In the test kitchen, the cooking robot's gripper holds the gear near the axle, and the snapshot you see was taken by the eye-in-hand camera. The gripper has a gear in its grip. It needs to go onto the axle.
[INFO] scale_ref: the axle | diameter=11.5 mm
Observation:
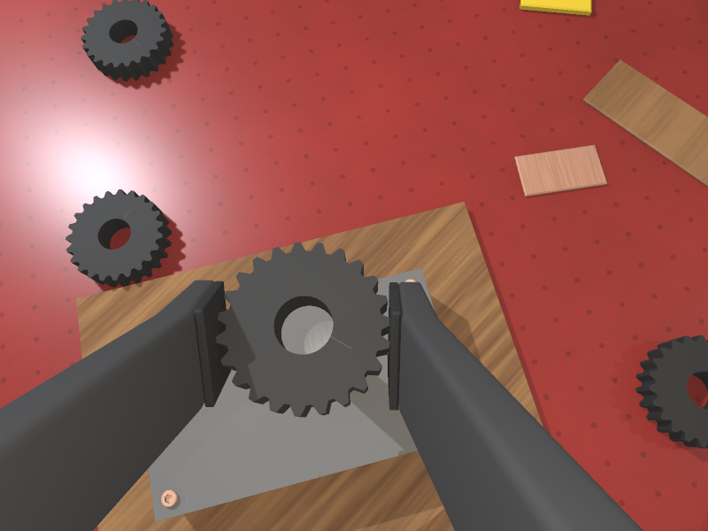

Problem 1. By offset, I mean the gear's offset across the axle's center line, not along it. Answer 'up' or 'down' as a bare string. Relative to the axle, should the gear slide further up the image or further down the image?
down
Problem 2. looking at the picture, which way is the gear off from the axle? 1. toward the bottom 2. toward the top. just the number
2
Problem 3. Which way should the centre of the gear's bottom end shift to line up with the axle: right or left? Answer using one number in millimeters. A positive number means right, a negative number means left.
4.8
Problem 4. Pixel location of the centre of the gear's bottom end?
[308, 332]
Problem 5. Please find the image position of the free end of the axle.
[328, 344]
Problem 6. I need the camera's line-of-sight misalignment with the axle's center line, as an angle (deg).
10
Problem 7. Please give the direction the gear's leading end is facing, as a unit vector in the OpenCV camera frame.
[0.03, 0.30, 0.95]
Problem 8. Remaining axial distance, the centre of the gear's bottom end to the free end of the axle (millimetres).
Can't tell exactly from nearly end-on: about 0 to 10 mm. A side view would settle it.
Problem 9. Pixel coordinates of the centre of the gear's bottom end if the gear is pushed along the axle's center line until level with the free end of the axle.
[308, 332]
